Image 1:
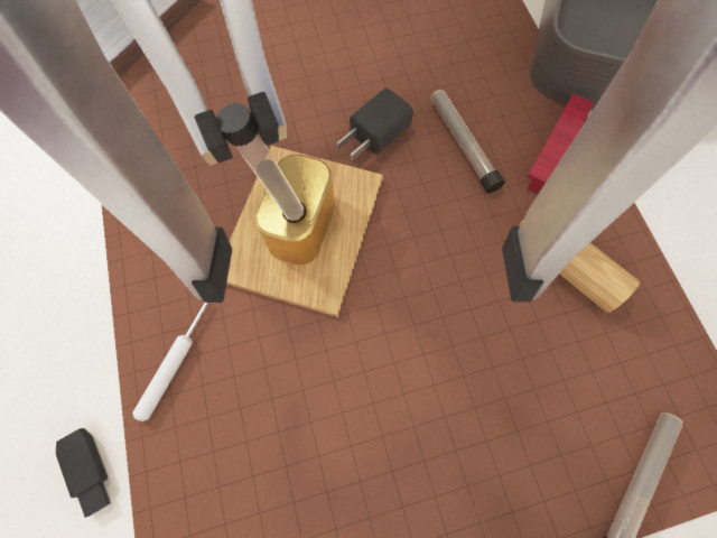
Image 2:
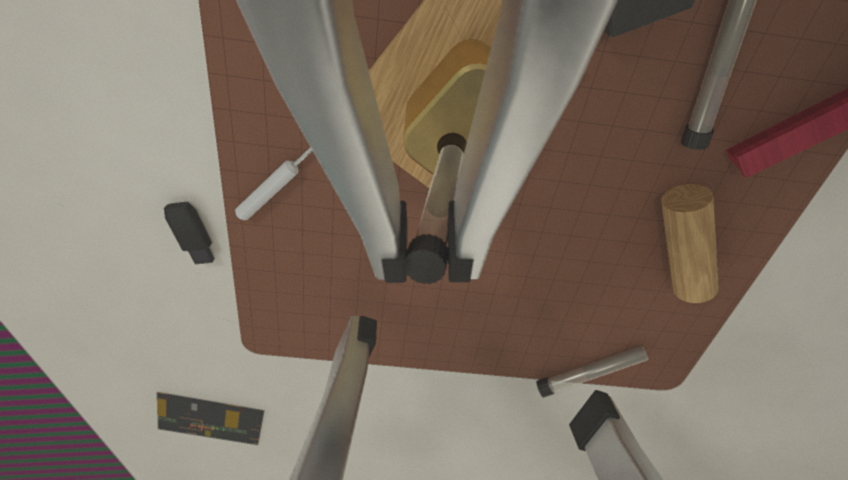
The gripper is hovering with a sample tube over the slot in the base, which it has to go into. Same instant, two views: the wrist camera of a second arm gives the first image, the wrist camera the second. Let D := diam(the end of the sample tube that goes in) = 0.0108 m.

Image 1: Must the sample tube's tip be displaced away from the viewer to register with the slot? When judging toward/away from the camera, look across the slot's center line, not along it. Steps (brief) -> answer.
Image 1: leading end at x=294, y=212, slot at x=294, y=211
Image 2: leading end at x=451, y=155, slot at x=452, y=146
Let g be the gap along the axis, d the offset away from image 1's camera, and s the offset to the right in image 1
s ≈ 0.1 mm
In image 1 it looks -0.4 mm out along the axis: 0.47 g + 0.88 d = -0.4
In image 2 it looks 3.6 mm out along the axis: 0.44 g - 0.87 d + 0.2 s = 3.6
Solving: g = 3.5 mm, d = -2.3 mm
=> Yes
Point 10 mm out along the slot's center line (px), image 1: x=291, y=203
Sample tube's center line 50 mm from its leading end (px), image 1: x=262, y=163
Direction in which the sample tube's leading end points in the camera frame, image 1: [0.14, 0.33, 0.93]
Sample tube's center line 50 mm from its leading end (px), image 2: x=437, y=213
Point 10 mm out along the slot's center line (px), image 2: x=453, y=157
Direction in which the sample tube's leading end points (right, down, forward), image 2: [0.15, -0.56, 0.81]
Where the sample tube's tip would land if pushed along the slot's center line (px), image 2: x=451, y=151
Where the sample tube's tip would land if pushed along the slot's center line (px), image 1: x=295, y=215
